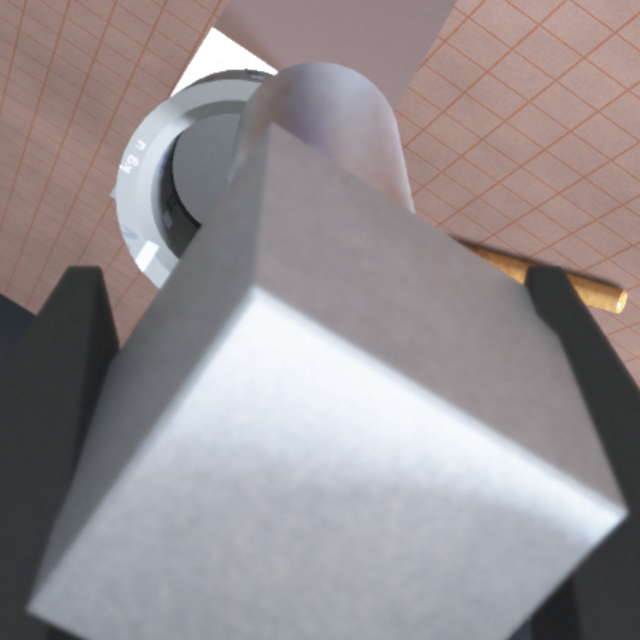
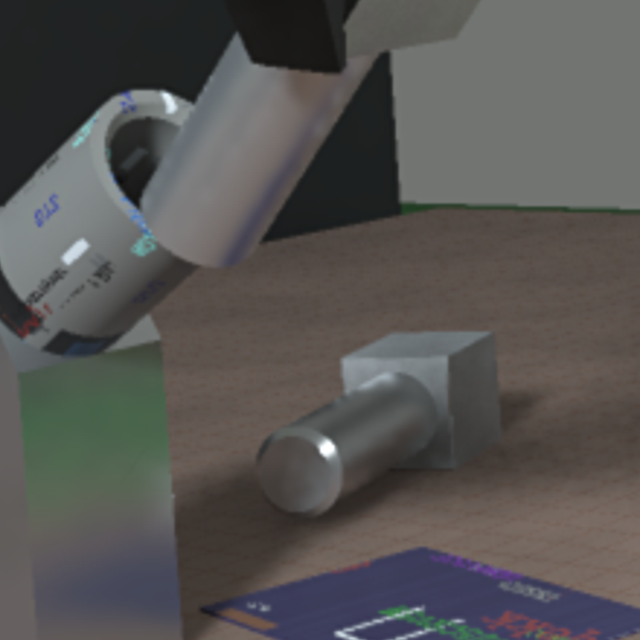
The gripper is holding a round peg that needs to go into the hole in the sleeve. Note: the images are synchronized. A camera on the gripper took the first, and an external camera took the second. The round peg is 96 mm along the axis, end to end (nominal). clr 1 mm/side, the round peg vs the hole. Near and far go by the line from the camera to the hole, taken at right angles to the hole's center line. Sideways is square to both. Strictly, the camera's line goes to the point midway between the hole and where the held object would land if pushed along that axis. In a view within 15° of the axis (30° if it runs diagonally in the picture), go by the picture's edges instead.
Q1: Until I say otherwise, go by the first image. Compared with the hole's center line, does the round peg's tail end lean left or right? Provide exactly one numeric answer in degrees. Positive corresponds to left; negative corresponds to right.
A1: +1
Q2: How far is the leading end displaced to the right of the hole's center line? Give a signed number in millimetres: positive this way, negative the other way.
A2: +11
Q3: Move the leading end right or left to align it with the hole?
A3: Left
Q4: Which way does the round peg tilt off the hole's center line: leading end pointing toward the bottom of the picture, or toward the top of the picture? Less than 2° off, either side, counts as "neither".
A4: Up
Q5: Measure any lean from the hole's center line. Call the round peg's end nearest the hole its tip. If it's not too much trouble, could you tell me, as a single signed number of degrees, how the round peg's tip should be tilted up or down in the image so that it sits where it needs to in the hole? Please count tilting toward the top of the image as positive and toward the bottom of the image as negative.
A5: -12°
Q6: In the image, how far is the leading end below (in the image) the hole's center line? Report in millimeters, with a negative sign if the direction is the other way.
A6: -9
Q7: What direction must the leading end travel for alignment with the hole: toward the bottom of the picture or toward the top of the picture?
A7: Down
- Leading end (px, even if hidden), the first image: (317, 139)
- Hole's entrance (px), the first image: (234, 200)
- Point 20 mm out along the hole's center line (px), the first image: (228, 223)
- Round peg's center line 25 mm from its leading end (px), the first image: (317, 202)
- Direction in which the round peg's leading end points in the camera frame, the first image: [0.00, -0.47, 0.88]
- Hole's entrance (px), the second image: (173, 167)
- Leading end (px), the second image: (196, 225)
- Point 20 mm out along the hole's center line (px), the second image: (235, 108)
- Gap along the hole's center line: 4 mm
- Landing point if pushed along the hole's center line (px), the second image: (184, 236)
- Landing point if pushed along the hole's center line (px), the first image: (316, 136)
